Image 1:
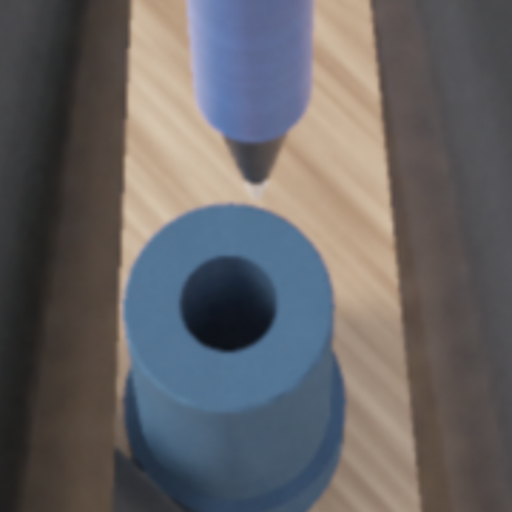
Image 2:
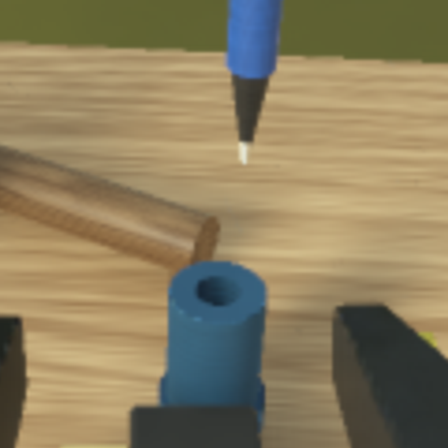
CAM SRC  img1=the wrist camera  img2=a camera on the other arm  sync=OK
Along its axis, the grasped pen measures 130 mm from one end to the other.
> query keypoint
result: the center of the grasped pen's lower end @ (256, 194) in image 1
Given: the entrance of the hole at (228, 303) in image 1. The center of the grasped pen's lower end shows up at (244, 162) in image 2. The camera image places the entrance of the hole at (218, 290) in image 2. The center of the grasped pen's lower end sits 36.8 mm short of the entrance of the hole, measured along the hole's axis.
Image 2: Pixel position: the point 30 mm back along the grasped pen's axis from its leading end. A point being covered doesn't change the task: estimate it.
(253, 42)

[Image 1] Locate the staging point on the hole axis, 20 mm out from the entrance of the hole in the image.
(224, 236)

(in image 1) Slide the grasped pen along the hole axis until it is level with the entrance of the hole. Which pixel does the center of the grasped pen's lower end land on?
(260, 323)

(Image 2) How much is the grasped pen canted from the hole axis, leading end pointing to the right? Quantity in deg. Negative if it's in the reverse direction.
0

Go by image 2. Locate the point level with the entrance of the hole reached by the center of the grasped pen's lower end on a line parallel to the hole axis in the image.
(235, 288)

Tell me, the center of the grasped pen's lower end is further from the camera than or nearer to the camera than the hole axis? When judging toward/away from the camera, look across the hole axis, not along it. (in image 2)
Further

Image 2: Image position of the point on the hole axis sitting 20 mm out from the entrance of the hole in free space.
(222, 224)

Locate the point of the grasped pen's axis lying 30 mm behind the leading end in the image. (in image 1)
(252, 60)

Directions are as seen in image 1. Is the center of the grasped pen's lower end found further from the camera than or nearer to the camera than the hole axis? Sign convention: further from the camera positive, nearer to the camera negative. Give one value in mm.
-2.5

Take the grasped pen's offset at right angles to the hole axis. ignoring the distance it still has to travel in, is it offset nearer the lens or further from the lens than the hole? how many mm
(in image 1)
nearer the lens, 2.5 mm

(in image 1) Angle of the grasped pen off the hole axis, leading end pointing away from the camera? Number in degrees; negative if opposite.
0

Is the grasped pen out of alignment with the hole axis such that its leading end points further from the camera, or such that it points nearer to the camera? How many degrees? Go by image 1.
0°
